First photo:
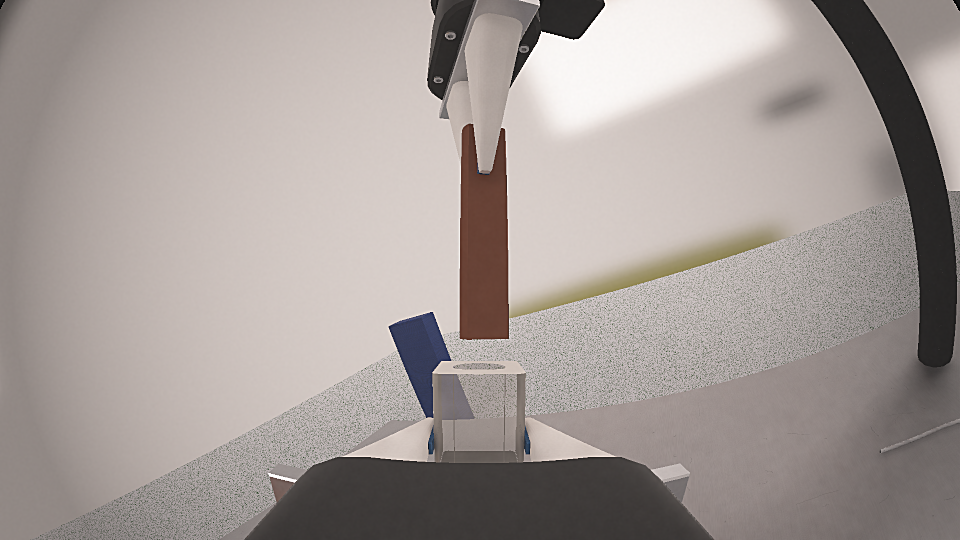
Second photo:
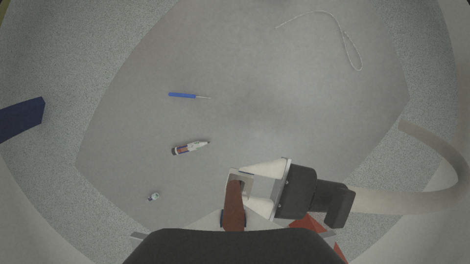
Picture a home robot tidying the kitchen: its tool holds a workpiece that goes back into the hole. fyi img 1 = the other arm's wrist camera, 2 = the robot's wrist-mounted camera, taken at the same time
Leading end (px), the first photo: [484, 338]
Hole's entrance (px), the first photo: [479, 366]
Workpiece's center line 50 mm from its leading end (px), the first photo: [483, 210]
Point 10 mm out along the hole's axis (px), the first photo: [479, 339]
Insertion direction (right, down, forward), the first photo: [0.00, 0.99, -0.11]
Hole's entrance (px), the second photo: [238, 187]
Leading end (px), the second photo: [234, 187]
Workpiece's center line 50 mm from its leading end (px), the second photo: [235, 203]
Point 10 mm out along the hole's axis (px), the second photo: [239, 190]
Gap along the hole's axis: 10.1 mm
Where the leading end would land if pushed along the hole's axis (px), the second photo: [234, 185]
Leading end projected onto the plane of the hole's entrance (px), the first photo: [484, 364]
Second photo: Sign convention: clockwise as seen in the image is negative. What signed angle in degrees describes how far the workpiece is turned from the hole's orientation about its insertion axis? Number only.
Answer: 15
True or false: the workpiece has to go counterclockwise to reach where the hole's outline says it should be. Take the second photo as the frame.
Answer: False.
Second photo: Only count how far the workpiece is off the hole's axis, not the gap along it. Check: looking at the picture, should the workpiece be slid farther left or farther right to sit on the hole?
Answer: Farther right
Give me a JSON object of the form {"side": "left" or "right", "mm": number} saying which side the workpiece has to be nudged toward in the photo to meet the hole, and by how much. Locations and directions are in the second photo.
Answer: {"side": "right", "mm": 5.0}
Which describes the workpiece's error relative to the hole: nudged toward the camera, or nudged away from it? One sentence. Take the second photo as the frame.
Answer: It's nudged toward the camera.
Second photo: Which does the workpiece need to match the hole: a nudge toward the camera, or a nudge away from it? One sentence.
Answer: It needs a nudge away from the camera.
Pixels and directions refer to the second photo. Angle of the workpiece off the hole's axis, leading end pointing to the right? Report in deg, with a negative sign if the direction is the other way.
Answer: 0
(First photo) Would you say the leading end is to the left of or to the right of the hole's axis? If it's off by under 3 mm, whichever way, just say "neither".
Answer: neither
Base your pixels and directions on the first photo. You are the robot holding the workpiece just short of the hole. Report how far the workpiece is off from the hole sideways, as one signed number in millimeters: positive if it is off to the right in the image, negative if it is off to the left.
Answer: +1.8 mm
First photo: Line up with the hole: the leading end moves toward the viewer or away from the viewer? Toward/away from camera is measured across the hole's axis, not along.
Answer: Toward
